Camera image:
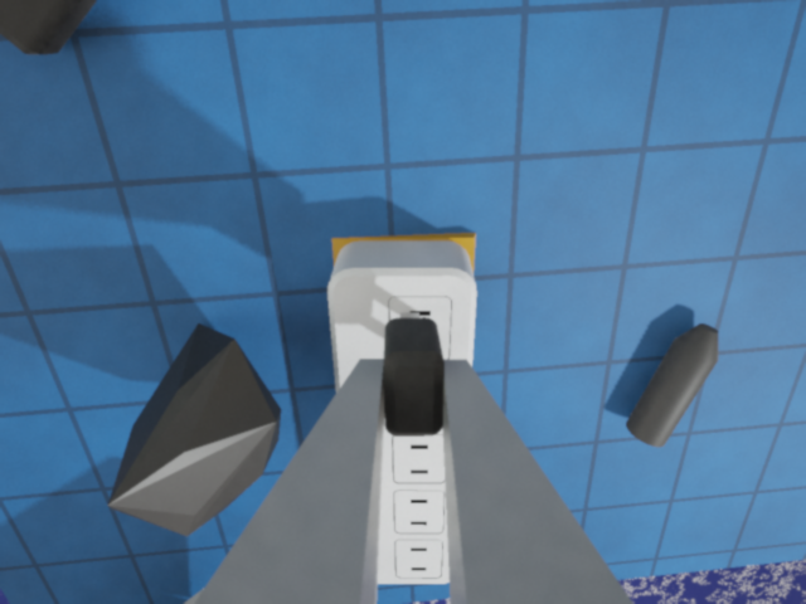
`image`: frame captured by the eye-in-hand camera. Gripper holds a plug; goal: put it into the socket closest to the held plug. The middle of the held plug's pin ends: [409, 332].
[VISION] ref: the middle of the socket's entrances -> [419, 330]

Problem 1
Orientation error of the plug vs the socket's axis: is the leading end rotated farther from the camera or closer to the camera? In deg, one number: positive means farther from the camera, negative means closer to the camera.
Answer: 7
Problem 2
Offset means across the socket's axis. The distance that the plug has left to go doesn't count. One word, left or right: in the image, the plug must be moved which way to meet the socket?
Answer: right
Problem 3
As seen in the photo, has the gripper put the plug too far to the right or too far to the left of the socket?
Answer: It has put it too far to the left.
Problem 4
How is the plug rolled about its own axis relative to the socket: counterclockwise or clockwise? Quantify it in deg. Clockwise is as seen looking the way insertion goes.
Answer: 0 degrees
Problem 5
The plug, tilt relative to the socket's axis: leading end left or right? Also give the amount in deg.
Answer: Left, 2 degrees
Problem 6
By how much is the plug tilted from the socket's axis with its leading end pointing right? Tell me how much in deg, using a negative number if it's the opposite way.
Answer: -2
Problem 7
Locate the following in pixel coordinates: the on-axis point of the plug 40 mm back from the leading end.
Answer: [413, 393]
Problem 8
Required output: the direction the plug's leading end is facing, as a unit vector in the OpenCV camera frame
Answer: [-0.02, -0.35, 0.94]
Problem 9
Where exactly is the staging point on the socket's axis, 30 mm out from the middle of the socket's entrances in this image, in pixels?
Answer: [421, 384]
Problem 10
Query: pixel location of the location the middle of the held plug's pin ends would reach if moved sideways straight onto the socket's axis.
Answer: [420, 331]
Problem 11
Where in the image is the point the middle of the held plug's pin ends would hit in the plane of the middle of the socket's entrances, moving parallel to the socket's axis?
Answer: [409, 330]
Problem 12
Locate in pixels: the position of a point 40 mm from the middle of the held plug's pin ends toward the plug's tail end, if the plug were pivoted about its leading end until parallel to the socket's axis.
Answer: [409, 409]
